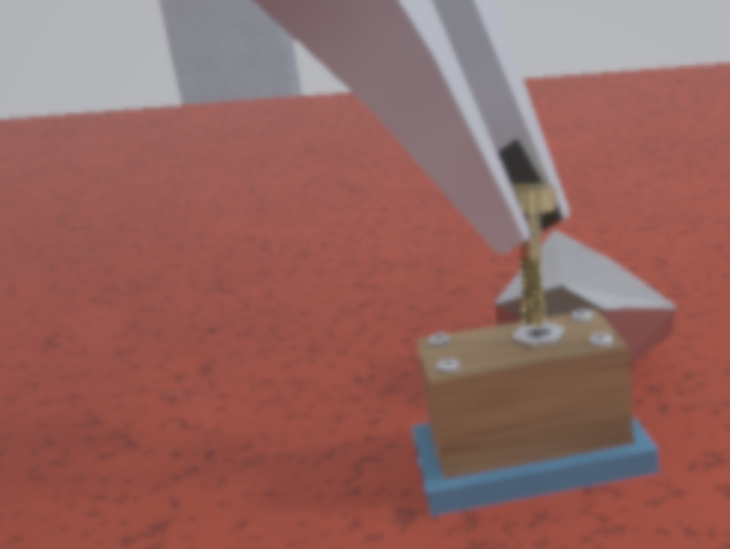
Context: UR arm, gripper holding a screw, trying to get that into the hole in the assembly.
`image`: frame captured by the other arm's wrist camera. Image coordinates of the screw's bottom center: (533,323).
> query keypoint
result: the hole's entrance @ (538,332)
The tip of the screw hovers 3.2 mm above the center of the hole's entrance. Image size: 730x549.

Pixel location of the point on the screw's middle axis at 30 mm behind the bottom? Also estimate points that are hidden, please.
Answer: (528,209)

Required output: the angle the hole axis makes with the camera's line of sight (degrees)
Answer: 68.5°

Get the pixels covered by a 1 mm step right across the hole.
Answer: 3.8

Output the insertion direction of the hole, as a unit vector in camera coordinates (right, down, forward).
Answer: [0.11, 0.93, 0.36]

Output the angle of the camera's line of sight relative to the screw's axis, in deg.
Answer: 73.9°

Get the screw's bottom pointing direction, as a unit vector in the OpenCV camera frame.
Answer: [0.05, 0.96, 0.28]

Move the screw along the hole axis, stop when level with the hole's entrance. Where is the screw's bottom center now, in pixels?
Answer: (534,335)

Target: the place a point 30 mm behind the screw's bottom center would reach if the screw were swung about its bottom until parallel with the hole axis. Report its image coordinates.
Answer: (522,212)

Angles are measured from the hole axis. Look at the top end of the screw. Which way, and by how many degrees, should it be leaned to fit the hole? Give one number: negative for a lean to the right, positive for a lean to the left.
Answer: +3.0°

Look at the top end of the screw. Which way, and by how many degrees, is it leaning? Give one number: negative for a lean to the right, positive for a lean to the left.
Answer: -3.0°

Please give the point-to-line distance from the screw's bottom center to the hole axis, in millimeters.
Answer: 2 mm
